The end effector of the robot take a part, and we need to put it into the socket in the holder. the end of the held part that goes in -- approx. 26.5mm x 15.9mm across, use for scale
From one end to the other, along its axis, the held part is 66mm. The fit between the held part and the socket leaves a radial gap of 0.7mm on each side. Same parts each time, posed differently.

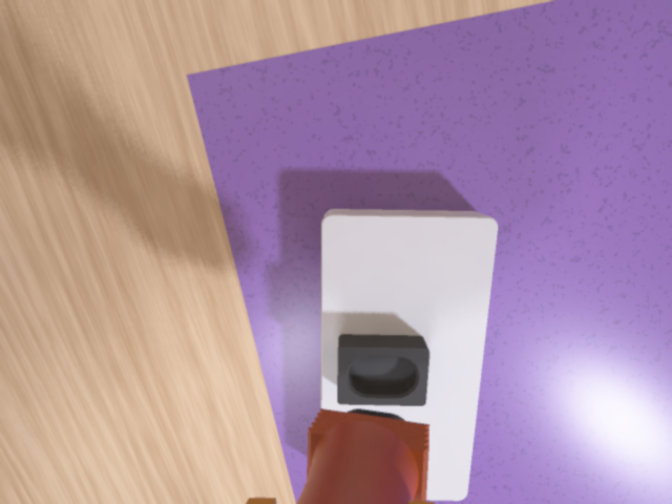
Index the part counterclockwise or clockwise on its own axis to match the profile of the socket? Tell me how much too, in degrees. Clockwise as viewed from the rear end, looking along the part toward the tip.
0°

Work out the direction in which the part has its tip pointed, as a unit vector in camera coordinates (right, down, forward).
[0.23, -0.07, 0.97]

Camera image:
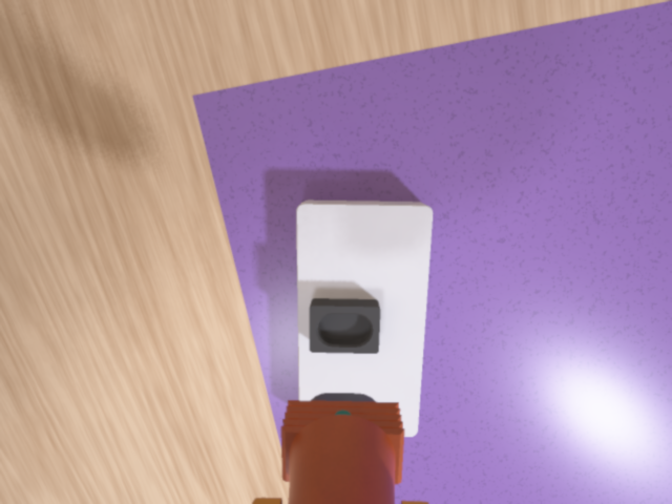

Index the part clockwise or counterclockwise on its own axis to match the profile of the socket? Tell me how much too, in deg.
0°

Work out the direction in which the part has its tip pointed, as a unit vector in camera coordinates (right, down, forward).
[0.01, -0.23, 0.97]

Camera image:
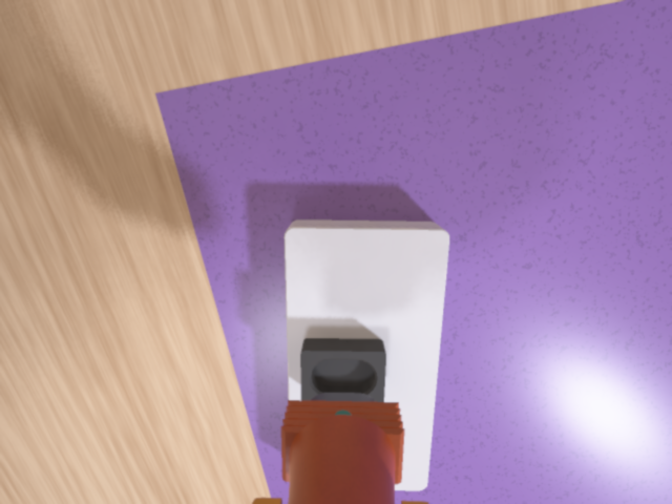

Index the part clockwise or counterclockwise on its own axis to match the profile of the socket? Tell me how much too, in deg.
0°

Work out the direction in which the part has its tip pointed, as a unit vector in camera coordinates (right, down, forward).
[0.01, -0.23, 0.97]

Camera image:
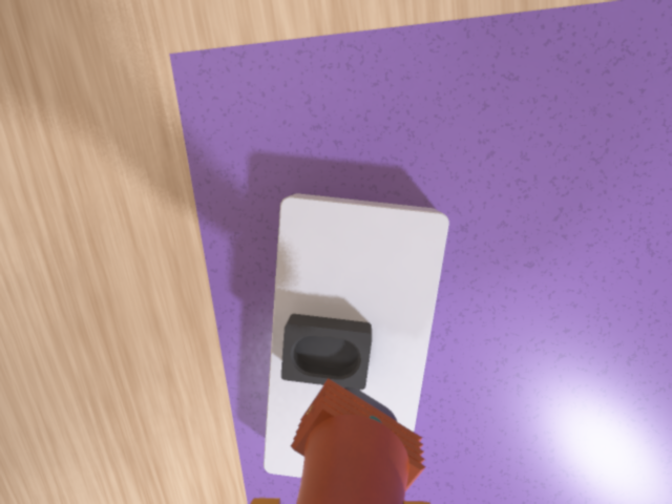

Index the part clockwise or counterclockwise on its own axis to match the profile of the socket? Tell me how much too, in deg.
25° counterclockwise

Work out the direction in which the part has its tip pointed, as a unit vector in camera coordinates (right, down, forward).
[0.13, -0.21, 0.97]
